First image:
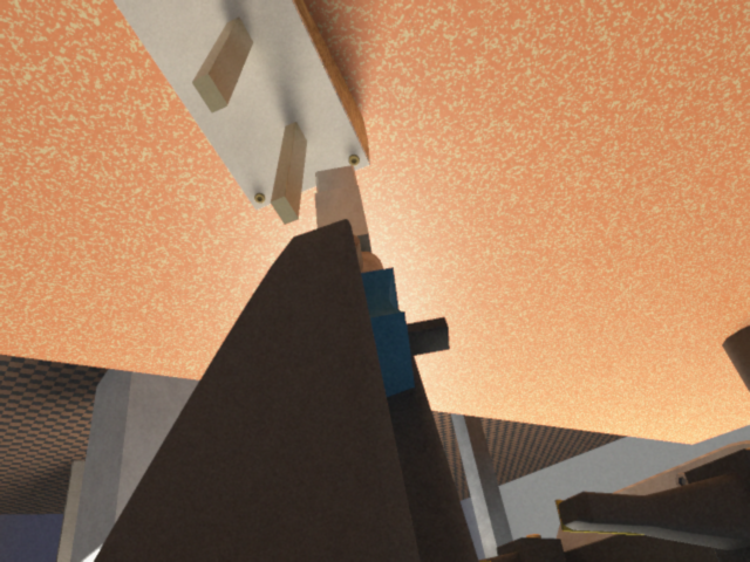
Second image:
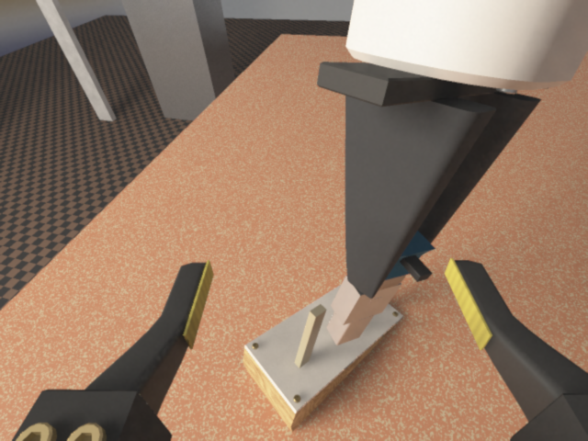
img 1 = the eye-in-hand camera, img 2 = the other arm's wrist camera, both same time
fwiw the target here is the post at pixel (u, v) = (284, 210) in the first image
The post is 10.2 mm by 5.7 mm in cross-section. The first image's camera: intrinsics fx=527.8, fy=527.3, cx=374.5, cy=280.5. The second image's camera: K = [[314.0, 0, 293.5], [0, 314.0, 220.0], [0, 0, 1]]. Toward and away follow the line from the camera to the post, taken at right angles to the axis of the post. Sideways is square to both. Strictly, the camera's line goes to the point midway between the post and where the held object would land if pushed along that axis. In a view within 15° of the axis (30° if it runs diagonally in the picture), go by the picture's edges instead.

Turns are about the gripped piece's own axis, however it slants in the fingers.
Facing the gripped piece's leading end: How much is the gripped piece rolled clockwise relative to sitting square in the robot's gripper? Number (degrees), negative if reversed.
-15.5
